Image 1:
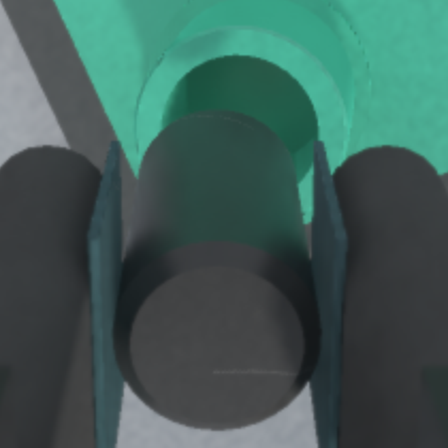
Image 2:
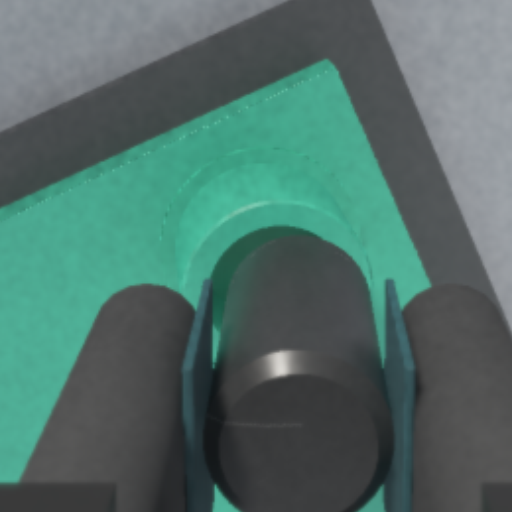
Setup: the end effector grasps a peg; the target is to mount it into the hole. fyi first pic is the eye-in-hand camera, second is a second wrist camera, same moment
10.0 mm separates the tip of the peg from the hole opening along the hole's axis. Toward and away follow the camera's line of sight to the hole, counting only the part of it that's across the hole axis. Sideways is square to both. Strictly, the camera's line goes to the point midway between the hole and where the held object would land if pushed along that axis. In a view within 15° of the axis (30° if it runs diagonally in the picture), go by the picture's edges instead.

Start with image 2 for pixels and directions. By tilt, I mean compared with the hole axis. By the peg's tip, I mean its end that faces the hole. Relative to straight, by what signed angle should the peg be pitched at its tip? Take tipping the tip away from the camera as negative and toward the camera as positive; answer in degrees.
+4°

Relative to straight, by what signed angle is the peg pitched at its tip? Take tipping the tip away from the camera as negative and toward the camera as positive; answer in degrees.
-4°

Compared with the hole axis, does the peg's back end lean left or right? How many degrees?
left, 7 deg

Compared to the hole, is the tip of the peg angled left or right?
Right.

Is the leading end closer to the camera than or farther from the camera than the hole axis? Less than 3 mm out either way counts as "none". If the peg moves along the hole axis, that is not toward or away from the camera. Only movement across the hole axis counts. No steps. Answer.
none

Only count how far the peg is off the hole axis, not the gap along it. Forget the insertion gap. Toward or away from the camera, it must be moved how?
Away from the camera
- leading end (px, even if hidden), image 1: (217, 181)
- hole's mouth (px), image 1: (239, 132)
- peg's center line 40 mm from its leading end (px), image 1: (217, 346)
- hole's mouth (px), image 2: (278, 294)
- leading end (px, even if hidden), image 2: (298, 301)
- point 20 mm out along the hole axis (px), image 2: (300, 355)
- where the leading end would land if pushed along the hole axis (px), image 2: (288, 273)
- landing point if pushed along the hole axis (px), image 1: (228, 155)
